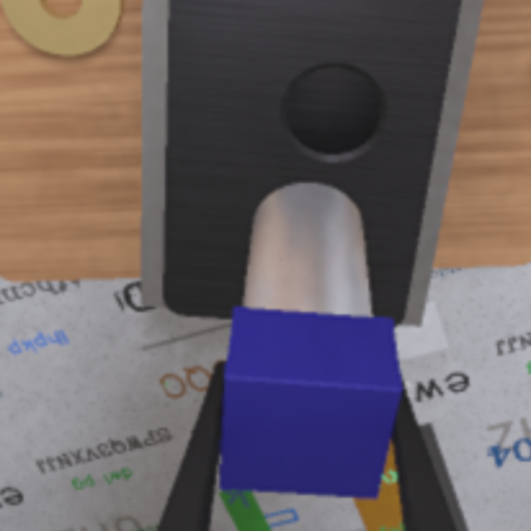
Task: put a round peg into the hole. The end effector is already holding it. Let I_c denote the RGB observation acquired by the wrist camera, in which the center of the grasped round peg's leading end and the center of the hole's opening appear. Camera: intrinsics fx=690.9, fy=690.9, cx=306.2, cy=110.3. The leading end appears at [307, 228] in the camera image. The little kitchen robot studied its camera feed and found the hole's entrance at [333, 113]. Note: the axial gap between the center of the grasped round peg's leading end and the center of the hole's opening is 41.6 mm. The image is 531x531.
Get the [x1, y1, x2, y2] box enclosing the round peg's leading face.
[253, 182, 362, 270]
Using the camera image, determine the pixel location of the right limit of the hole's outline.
[381, 111]
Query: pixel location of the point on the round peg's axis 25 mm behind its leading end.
[307, 291]
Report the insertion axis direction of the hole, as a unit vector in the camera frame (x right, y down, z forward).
[0.00, -0.37, 0.93]
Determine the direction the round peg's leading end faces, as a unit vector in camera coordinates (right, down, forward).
[0.01, -0.46, 0.89]
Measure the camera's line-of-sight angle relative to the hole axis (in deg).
22 degrees
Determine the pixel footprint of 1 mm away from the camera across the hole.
2.9
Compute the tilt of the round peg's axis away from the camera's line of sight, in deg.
37 degrees
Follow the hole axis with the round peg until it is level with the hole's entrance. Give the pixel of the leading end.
[307, 162]
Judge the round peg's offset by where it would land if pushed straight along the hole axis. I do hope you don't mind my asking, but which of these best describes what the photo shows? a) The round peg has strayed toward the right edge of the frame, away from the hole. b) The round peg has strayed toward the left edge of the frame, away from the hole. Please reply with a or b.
b
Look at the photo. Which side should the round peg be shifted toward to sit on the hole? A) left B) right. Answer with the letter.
B
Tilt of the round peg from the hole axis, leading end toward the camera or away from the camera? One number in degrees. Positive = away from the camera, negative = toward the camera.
-6
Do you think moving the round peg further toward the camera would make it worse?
No
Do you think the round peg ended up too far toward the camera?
No
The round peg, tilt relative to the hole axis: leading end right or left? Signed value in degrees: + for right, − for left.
1
